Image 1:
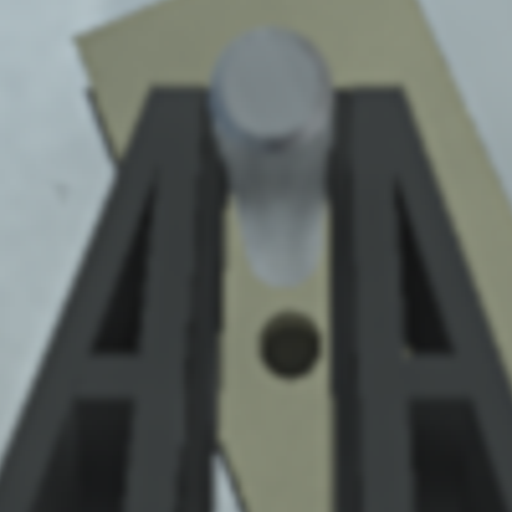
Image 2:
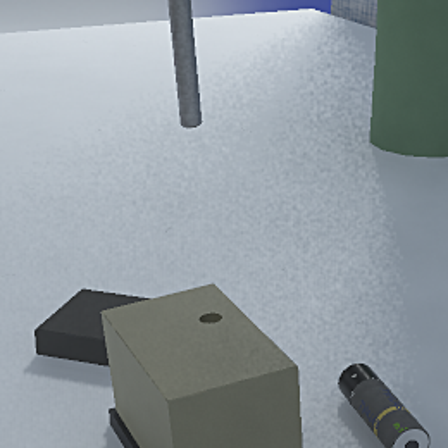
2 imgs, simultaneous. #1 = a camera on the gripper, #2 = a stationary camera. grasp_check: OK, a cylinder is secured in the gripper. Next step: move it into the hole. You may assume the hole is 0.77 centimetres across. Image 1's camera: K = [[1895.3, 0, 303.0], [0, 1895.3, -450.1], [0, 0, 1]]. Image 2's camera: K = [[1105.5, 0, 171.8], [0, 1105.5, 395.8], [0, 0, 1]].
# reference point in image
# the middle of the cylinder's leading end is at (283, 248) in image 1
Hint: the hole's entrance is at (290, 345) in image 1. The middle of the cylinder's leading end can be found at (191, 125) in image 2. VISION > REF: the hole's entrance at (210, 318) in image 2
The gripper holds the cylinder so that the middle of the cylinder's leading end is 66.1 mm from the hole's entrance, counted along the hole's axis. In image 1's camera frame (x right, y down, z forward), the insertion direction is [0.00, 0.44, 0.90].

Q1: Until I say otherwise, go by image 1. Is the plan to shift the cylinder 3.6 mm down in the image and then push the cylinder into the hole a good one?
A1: Yes. It's already straight, so go ahead.
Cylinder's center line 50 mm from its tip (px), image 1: (276, 157)
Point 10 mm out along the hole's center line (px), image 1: (289, 339)
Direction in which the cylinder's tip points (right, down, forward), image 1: [0.00, 0.44, 0.90]
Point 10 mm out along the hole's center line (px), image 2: (208, 290)
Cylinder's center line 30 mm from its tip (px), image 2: (181, 22)
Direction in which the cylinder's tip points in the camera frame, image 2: [0.11, 0.86, 0.50]
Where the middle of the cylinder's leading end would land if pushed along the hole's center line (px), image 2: (210, 323)
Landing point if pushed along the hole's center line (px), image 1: (289, 312)
